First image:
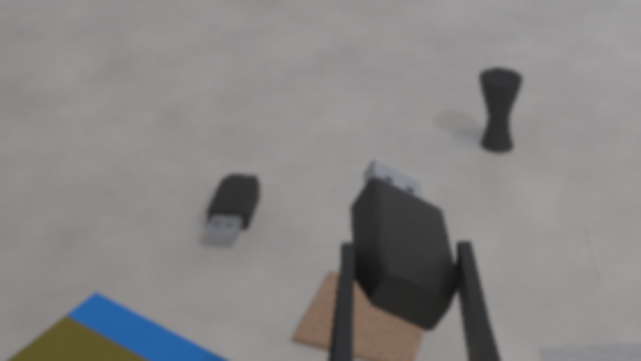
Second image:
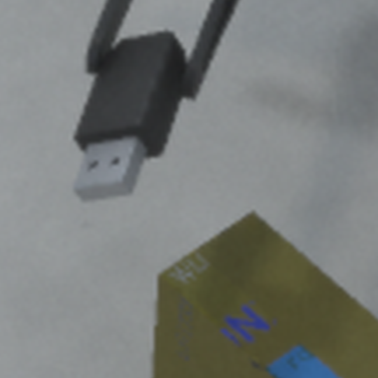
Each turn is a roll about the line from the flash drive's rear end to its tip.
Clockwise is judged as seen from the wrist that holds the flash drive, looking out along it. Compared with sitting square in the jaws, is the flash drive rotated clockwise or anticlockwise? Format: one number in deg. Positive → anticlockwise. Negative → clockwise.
-31
